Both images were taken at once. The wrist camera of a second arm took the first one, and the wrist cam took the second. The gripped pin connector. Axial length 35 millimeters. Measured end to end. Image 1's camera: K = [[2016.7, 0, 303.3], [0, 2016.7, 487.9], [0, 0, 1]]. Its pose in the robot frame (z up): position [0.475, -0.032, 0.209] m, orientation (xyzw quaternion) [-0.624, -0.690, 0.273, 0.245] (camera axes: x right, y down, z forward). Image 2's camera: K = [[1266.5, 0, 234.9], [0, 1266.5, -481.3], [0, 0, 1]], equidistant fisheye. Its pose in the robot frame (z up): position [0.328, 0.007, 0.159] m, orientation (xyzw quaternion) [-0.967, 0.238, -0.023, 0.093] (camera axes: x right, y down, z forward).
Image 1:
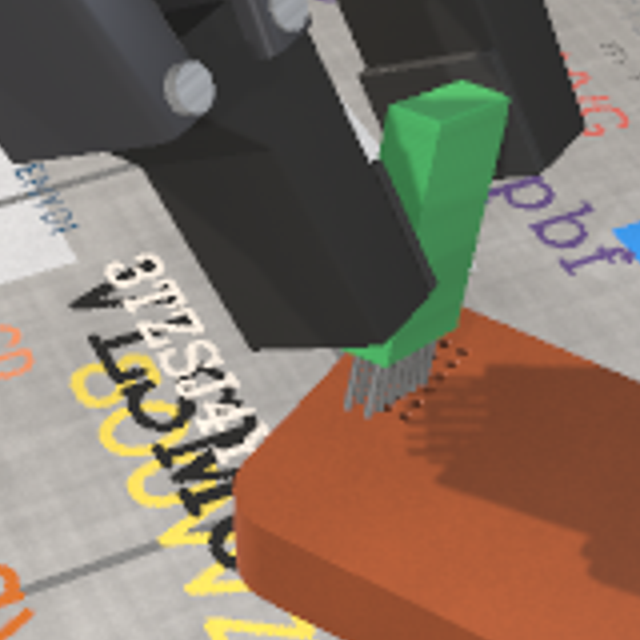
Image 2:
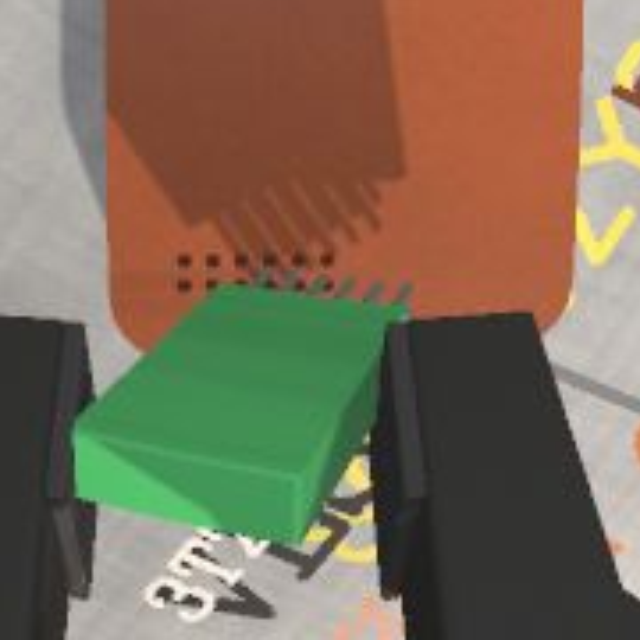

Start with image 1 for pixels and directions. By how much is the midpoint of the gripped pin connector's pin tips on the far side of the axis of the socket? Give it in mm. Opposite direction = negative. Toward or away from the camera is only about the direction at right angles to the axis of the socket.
-5.7
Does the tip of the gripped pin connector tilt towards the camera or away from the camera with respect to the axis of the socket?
towards
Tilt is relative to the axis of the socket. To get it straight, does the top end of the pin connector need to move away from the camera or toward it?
Toward
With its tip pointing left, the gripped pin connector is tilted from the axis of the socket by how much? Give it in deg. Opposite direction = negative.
9
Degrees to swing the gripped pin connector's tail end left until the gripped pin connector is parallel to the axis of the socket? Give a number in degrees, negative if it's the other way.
9
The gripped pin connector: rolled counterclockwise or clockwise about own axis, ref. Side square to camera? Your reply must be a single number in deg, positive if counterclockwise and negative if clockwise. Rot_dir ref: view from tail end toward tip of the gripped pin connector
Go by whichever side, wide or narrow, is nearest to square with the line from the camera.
-24
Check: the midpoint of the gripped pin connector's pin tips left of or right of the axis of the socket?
left
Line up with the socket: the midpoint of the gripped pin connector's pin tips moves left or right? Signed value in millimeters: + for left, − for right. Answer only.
-4.3
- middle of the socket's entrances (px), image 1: (425, 379)
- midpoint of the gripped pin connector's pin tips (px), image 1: (385, 395)
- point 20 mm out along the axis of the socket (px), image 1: (433, 244)
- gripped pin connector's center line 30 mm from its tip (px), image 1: (442, 141)
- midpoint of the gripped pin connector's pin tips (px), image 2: (337, 292)
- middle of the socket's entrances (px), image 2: (255, 273)
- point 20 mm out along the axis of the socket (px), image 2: (258, 371)
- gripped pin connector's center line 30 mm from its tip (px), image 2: (205, 458)
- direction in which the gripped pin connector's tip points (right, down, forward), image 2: [0.36, 0.15, 0.92]
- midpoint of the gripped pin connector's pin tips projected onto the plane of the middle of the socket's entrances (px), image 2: (334, 281)
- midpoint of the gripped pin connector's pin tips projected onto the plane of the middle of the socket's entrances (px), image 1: (385, 412)
